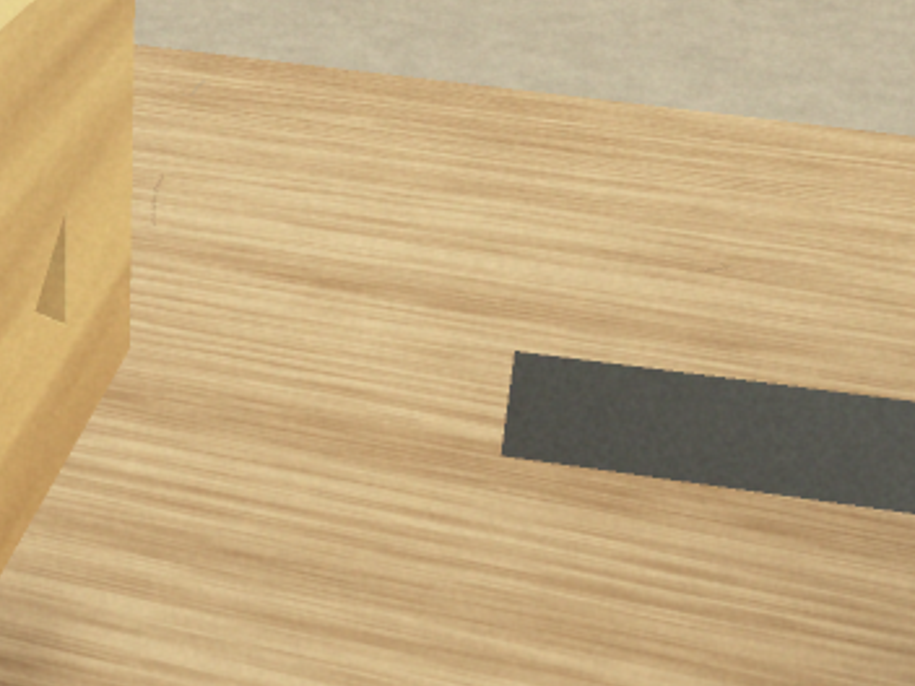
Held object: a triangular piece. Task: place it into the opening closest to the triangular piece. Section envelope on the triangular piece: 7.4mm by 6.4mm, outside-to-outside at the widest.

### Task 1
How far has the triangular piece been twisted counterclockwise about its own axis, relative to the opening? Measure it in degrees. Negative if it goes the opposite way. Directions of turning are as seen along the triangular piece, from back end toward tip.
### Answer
+16

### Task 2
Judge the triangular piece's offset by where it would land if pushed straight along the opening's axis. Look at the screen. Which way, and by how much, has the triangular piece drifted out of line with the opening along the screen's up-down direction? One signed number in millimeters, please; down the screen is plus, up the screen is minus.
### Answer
+5.3 mm

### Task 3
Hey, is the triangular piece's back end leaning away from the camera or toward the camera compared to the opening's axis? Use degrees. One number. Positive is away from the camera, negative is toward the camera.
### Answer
-1

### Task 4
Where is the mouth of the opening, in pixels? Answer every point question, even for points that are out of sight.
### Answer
(56, 281)

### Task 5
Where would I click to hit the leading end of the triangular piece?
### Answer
(507, 412)

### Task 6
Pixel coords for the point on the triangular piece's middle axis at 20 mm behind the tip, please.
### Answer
(822, 454)

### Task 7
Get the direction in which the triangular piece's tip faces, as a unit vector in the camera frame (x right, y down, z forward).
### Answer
[-0.96, -0.11, 0.26]

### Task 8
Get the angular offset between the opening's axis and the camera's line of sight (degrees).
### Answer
75 degrees

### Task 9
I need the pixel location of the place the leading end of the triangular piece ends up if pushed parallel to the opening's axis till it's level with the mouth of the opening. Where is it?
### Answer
(51, 356)
